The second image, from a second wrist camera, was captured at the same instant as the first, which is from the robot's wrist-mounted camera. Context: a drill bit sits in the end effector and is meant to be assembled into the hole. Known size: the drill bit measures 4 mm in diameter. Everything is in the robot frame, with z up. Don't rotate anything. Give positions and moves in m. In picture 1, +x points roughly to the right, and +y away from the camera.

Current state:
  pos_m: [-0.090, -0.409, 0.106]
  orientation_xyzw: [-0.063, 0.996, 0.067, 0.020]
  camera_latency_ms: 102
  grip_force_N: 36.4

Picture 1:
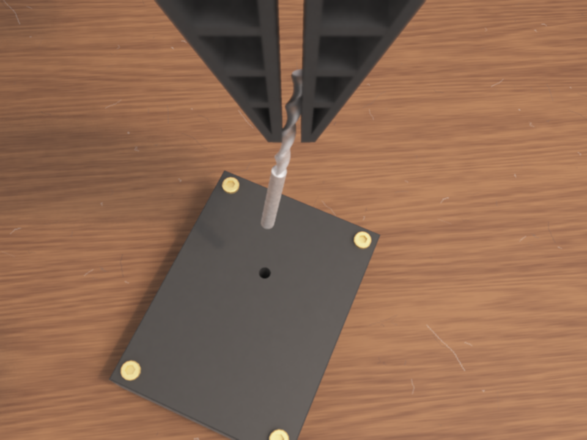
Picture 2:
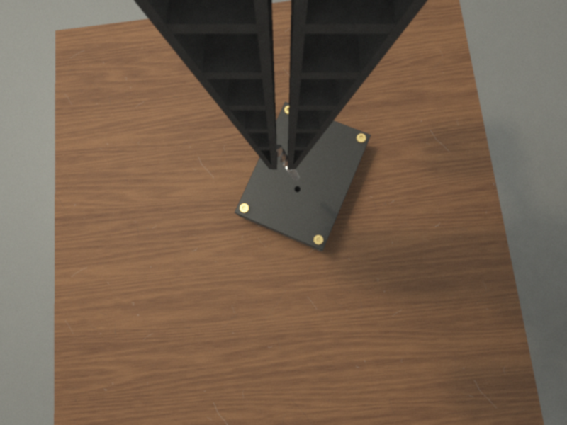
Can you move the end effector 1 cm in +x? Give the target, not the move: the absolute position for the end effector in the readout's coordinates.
[-0.080, -0.409, 0.106]

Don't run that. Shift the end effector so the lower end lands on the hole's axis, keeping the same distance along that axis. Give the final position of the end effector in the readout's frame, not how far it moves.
[-0.090, -0.411, 0.106]
